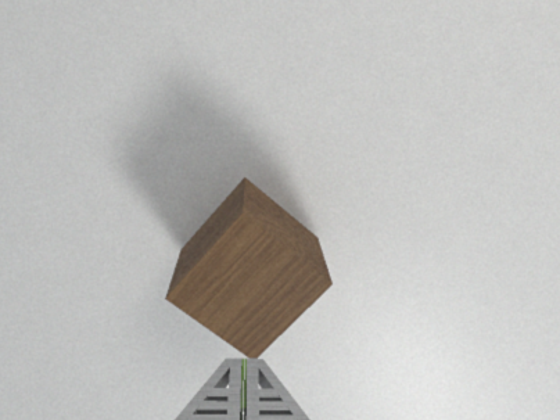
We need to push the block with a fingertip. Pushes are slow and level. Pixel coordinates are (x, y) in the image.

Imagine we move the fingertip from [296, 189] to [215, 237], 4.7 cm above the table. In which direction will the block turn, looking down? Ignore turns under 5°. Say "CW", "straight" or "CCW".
CCW

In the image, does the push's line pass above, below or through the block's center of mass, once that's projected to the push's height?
Above it

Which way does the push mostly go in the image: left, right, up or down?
left
